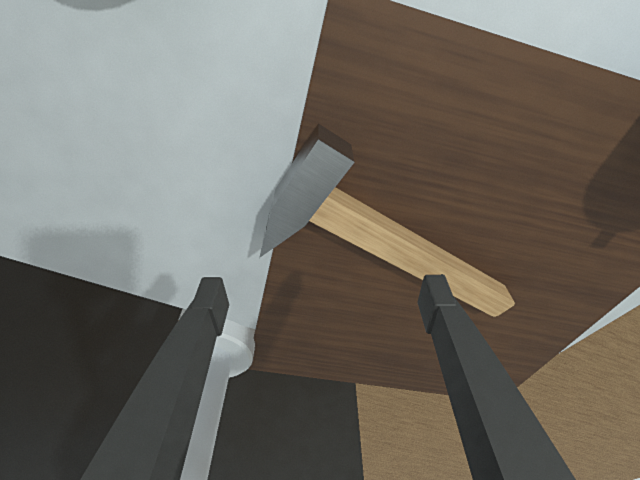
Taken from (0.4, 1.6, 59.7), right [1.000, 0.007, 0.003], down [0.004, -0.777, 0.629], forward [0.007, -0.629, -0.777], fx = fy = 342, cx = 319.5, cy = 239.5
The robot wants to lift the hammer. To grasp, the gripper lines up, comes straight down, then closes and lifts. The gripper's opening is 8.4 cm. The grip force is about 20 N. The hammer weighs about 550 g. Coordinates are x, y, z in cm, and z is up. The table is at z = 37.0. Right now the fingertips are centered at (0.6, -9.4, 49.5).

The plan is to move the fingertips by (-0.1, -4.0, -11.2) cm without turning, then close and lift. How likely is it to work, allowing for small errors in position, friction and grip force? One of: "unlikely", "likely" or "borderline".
unlikely

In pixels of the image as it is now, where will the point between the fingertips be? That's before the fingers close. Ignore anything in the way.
(319, 216)

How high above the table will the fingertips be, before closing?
1.3 cm
